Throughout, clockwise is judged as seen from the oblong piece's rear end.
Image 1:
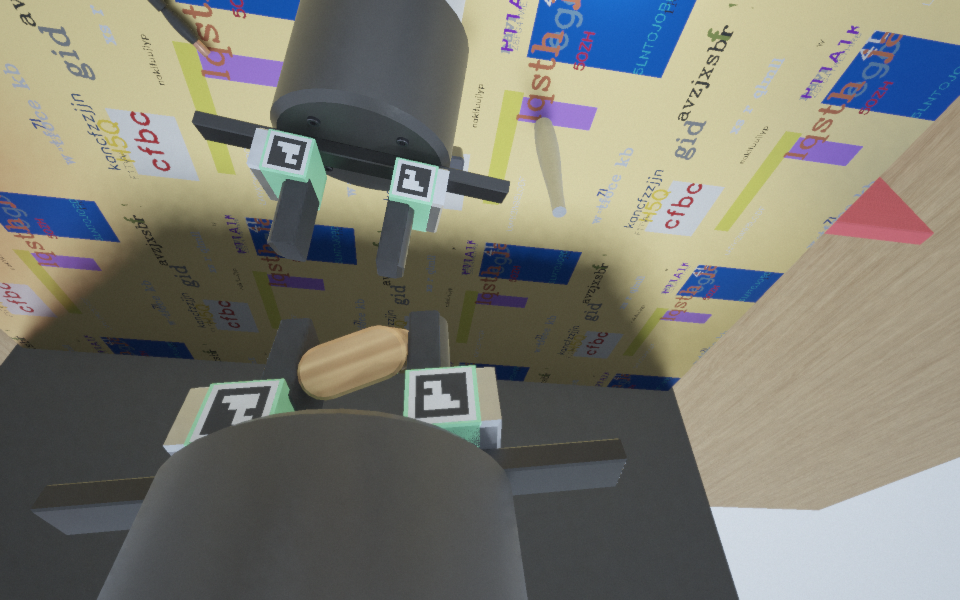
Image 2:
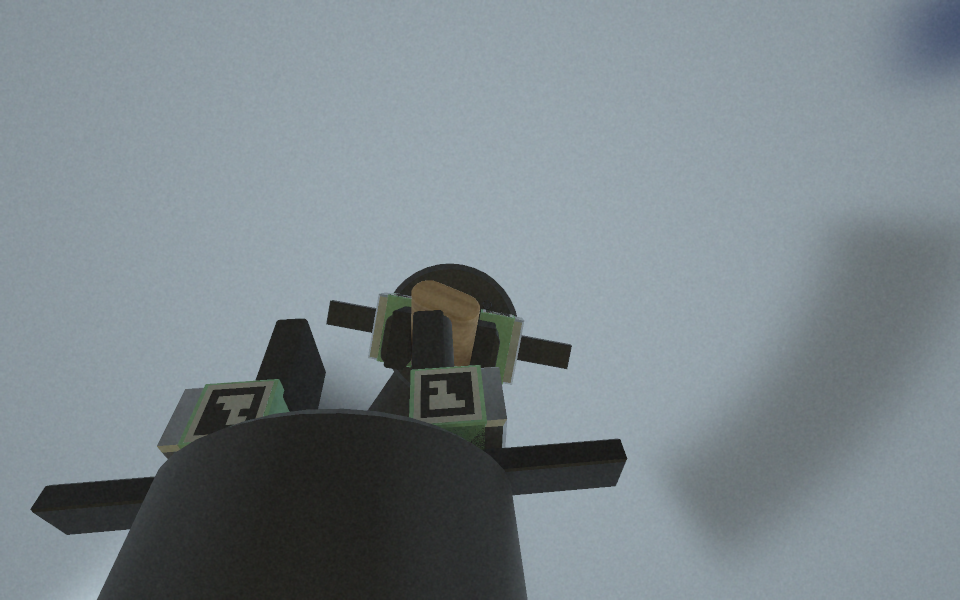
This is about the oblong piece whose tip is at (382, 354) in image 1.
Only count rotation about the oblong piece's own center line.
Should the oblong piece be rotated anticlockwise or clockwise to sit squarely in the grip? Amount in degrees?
16° clockwise
